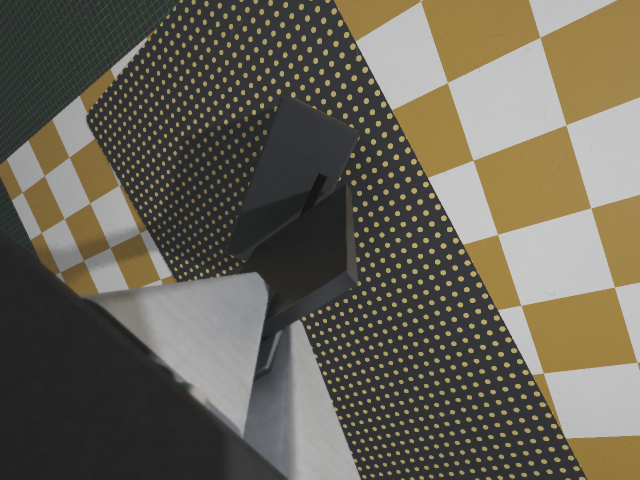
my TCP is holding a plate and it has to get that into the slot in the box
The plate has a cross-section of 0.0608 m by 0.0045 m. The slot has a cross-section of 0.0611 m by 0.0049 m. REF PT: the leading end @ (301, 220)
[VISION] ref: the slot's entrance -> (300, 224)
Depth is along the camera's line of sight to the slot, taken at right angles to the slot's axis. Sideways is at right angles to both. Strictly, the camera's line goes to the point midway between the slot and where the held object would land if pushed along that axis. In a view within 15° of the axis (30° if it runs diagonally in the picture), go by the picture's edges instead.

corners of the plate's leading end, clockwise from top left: (255, 247), (345, 183), (351, 190), (261, 253)
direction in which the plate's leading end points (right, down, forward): [0.05, -0.39, 0.92]
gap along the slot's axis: 12.9 mm
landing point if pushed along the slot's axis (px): (304, 213)
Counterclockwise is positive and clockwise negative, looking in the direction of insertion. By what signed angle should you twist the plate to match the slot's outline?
+29°
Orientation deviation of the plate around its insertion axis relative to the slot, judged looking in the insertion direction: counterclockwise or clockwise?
clockwise
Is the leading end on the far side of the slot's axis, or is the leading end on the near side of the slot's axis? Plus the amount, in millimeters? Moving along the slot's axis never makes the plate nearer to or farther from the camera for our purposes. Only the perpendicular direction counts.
near side, 7.1 mm
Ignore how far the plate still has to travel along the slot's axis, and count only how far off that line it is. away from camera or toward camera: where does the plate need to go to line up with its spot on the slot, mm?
away from camera, 7.1 mm
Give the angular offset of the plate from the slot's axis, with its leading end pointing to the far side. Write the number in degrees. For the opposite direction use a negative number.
-1
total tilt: 1°
